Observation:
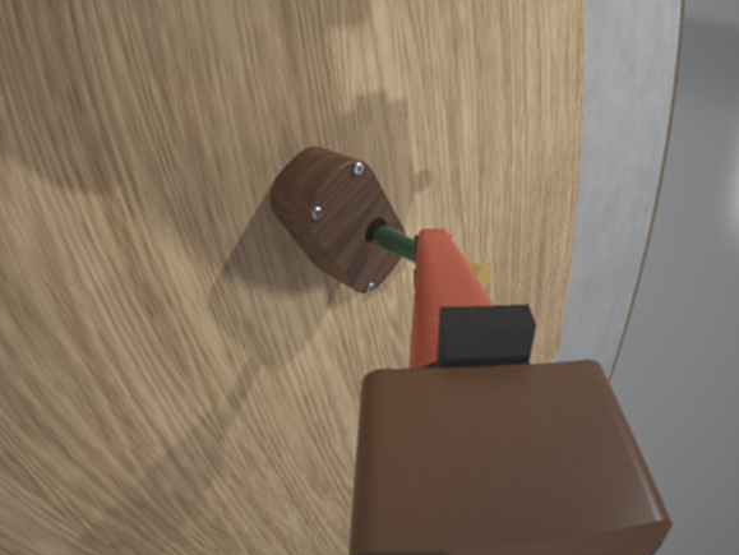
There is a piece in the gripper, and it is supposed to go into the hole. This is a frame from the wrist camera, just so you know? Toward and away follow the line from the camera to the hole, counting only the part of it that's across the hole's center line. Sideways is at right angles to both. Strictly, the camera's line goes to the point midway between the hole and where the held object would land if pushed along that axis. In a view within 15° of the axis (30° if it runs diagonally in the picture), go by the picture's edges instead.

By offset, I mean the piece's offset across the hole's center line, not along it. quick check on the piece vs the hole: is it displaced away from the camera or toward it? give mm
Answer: toward the camera, 1.4 mm
